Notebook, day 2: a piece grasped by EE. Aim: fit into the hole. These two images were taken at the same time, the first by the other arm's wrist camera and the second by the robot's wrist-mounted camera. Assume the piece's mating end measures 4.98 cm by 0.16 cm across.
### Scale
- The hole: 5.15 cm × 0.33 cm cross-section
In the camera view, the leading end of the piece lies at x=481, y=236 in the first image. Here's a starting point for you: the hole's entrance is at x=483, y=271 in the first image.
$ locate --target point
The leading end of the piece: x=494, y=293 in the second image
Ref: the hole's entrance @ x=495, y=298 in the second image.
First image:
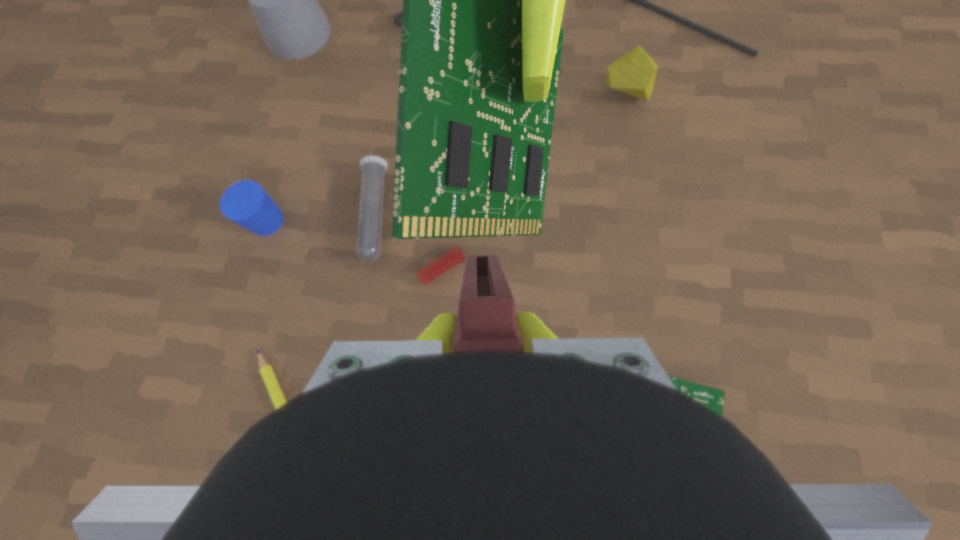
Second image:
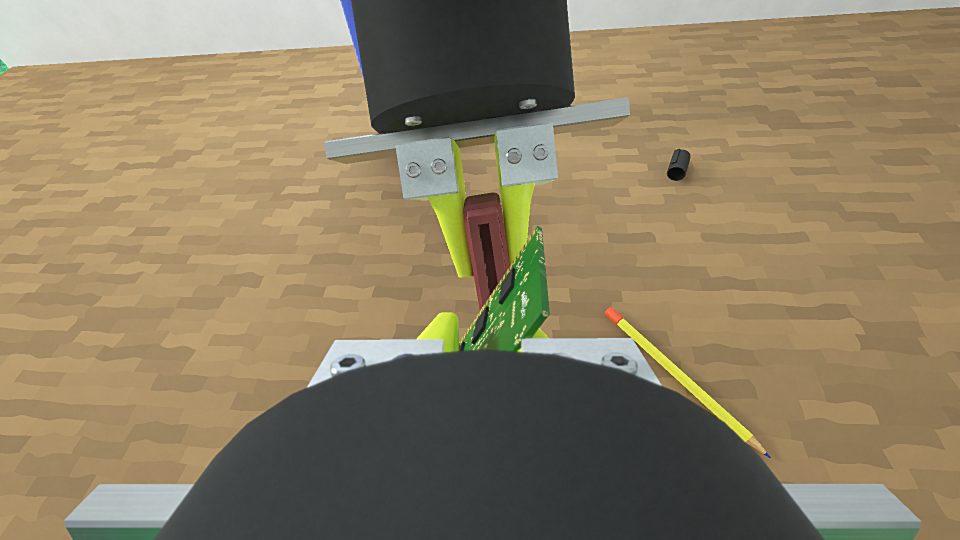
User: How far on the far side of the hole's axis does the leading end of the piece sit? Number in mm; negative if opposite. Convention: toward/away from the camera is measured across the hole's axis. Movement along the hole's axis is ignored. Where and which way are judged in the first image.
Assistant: -6.0
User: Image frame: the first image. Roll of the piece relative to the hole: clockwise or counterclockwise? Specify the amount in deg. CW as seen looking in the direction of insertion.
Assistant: 38.6° clockwise
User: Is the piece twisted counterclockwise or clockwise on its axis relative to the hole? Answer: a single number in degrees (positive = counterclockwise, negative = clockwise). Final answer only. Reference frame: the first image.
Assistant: -38.6
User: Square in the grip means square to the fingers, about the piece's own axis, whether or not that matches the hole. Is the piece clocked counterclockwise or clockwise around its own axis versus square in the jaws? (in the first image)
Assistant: clockwise
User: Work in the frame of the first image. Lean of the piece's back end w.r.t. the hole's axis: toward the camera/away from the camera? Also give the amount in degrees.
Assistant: 0.1° away
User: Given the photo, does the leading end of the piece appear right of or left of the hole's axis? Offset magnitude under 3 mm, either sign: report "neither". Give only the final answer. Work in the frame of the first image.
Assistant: neither
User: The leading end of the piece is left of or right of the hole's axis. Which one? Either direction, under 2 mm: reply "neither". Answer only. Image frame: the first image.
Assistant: neither
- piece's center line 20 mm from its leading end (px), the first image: x=489, y=142
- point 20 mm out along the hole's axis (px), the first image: x=481, y=185
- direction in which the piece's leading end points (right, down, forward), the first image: [-0.08, 0.98, 0.18]
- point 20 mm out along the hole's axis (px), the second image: x=497, y=329
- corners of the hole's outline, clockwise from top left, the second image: x=478, y=224, x=488, y=223, x=509, y=363, x=500, y=364
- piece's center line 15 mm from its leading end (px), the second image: x=490, y=317
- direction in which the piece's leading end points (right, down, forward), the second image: [0.12, -0.39, 0.91]
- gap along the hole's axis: 8.9 mm
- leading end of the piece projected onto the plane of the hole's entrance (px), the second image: x=493, y=282
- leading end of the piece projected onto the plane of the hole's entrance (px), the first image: x=482, y=275
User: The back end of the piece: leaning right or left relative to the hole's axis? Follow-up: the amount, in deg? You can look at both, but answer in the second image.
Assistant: 6.3° left
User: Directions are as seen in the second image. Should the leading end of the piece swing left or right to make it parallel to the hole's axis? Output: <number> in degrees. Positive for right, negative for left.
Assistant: -6.3
